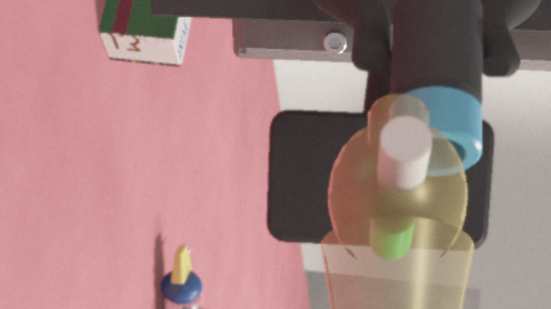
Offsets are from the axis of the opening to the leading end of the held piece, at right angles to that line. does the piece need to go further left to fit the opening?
no

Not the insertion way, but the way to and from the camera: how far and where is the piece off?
11.3 mm too close to the camera

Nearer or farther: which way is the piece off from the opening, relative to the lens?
Nearer

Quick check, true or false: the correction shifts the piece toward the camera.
False
